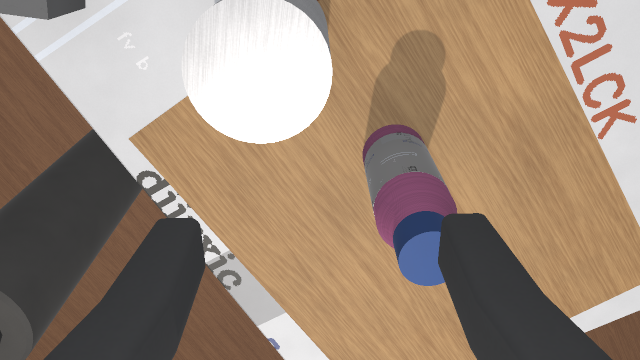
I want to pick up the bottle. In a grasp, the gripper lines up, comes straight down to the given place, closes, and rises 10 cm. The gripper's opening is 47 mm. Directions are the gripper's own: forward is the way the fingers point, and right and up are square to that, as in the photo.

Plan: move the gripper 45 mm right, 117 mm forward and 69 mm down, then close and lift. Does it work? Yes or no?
Yes

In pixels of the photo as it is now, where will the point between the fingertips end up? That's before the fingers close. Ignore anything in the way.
(418, 230)
